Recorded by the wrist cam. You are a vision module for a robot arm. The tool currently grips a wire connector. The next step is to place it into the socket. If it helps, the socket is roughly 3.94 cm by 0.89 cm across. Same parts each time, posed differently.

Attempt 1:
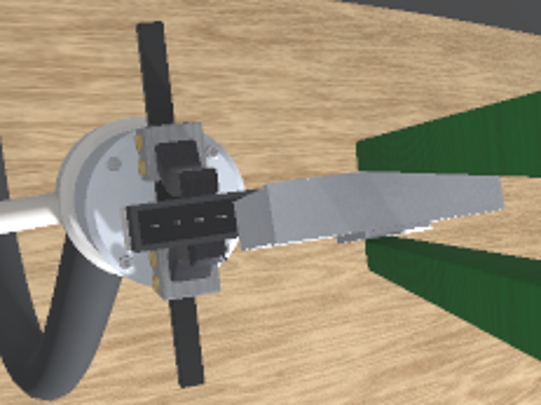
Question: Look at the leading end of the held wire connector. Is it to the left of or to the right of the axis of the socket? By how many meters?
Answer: Right, 0.0069 m

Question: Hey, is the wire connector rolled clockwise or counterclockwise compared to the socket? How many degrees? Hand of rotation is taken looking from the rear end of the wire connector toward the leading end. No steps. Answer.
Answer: 0°

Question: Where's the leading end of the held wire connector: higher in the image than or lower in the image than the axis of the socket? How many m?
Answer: Higher, 0.0006 m
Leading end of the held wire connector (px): [340, 211]
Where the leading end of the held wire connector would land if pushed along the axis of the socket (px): [240, 215]

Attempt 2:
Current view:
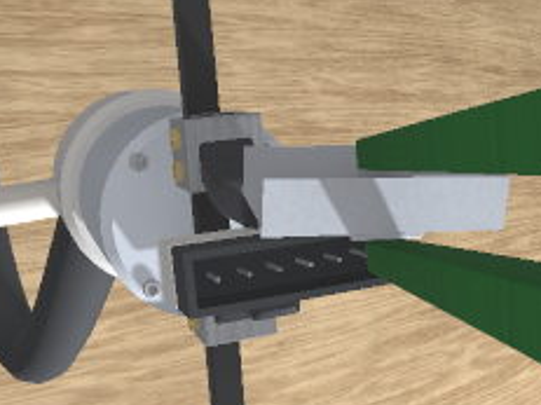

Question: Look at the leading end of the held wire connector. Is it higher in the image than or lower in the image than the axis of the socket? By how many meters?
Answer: Higher, 0.0195 m

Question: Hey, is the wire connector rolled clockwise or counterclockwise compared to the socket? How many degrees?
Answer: Clockwise, 5°

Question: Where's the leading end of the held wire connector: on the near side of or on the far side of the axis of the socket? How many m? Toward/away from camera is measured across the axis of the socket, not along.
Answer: Far side, 0.0042 m
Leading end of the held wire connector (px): [350, 168]
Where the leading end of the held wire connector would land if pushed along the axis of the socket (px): [339, 167]

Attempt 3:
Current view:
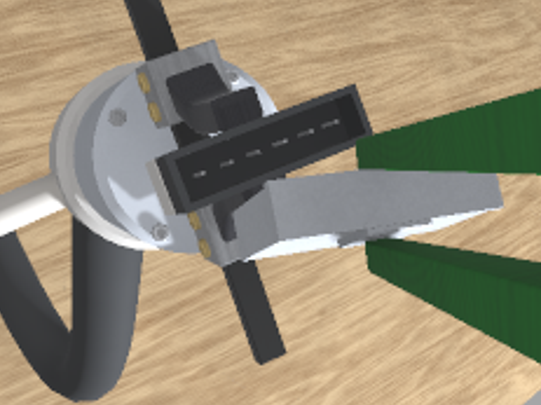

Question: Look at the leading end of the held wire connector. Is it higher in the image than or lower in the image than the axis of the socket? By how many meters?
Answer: Lower, 0.0158 m

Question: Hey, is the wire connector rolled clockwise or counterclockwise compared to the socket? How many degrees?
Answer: Clockwise, 14°

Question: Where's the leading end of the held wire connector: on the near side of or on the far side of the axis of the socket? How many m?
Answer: Far side, 0.0047 m
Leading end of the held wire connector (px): [339, 222]
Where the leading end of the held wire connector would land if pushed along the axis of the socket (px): [308, 222]

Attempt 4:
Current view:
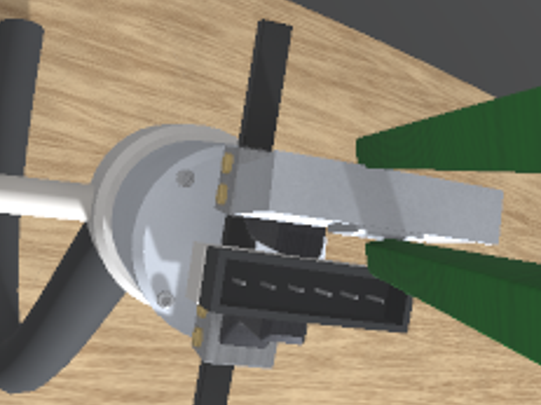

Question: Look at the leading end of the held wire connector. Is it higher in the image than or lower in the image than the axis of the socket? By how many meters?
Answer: Higher, 0.0169 m

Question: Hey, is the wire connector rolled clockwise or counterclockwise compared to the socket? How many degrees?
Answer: Counterclockwise, 1°

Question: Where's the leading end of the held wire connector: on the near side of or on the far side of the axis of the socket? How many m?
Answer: Near side, 0.0047 m
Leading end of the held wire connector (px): [338, 205]
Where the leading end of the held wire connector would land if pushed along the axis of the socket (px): [314, 203]
